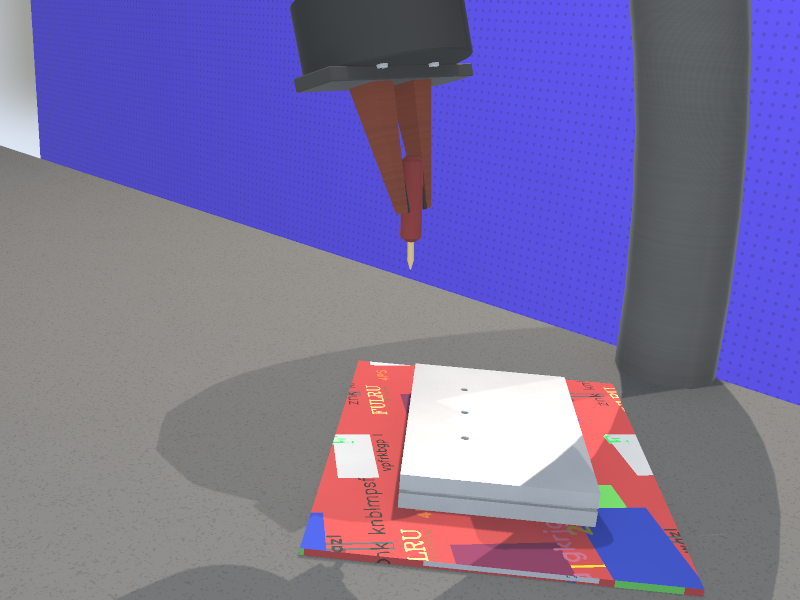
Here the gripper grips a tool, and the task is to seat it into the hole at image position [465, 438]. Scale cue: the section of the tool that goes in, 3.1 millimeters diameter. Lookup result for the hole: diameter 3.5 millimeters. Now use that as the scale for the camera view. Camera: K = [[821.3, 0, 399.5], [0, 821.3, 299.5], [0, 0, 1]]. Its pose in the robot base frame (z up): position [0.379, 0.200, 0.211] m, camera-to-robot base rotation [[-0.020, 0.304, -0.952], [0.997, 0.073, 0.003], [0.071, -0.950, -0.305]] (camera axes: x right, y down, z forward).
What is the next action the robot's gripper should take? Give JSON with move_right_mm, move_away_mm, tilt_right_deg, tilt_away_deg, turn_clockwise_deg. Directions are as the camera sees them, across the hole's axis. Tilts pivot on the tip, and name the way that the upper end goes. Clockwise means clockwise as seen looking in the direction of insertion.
{"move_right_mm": 33.7, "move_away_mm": 7.3, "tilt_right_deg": 3, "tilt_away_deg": 0, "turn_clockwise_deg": 0}

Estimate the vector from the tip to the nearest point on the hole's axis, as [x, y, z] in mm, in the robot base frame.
[-5.3, 34.1, 0.0]

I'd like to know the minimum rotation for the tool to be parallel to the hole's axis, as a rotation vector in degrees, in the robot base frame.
[-3, 0, 0]

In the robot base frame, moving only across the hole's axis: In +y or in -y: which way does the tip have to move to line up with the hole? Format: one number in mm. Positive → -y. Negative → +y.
-34

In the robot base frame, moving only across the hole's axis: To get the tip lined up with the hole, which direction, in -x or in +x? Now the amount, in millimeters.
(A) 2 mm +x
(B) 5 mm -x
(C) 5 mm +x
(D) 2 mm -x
B

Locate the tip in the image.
[410, 269]

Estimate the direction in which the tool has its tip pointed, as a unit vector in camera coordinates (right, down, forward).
[-0.01, 0.95, 0.30]

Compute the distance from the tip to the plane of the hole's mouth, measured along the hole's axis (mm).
87

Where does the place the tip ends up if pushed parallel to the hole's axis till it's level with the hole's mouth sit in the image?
[397, 437]

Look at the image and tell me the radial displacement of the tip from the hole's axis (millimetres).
34
